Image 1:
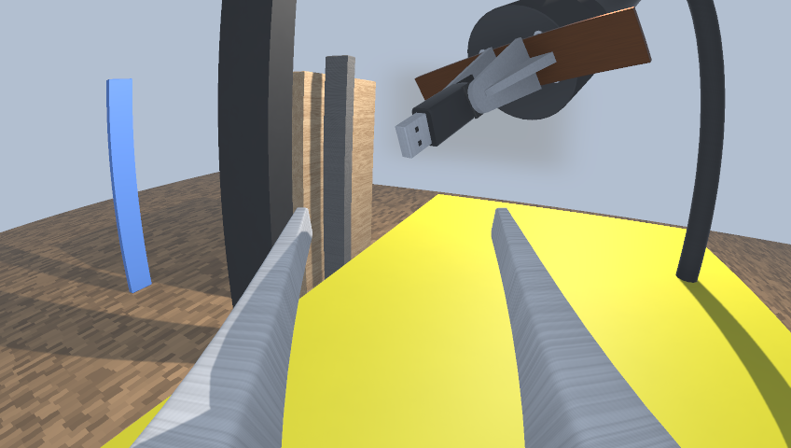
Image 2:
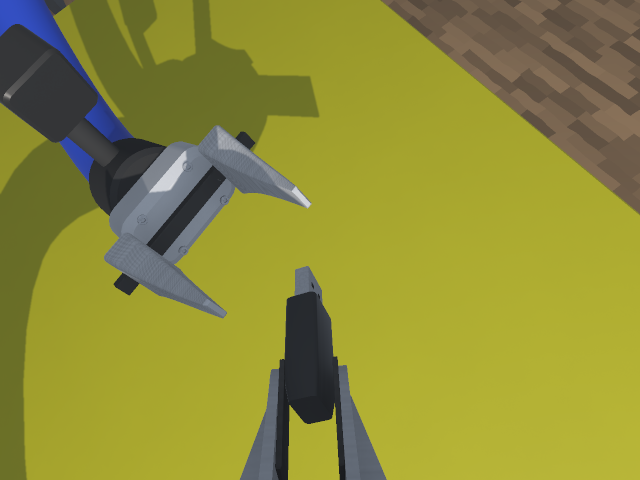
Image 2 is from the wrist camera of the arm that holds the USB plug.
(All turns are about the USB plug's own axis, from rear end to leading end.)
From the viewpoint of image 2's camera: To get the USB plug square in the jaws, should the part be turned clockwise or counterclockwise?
Clockwise
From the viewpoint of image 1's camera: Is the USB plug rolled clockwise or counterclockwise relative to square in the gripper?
Clockwise
